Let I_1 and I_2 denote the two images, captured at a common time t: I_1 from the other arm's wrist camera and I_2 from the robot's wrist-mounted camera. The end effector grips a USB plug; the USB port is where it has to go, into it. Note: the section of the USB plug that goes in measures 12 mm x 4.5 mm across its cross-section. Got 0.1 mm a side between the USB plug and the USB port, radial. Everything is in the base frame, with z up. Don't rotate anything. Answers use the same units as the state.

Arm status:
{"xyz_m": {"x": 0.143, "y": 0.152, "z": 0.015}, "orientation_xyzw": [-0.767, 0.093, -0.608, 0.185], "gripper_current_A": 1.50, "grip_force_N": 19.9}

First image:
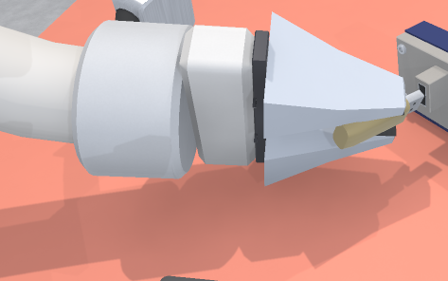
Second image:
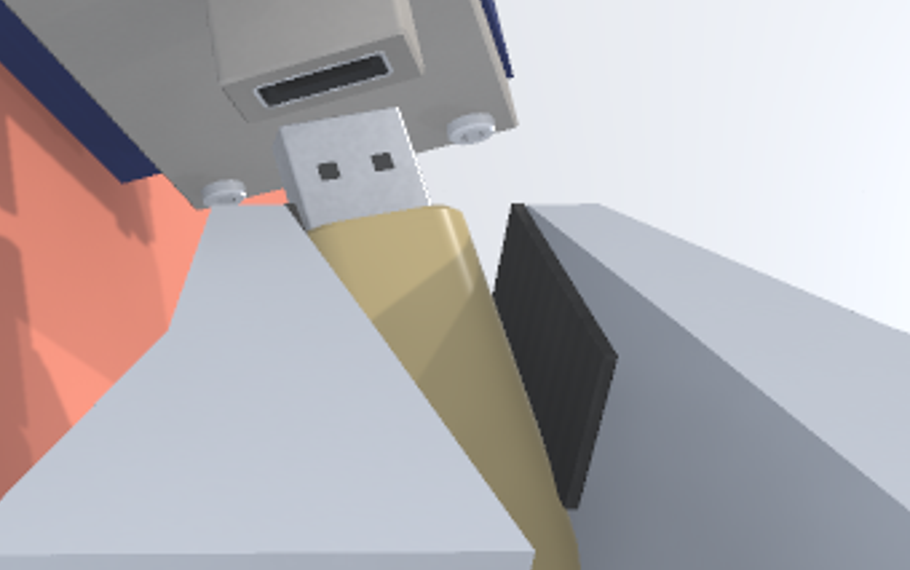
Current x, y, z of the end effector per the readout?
{"x": 0.143, "y": 0.152, "z": 0.015}
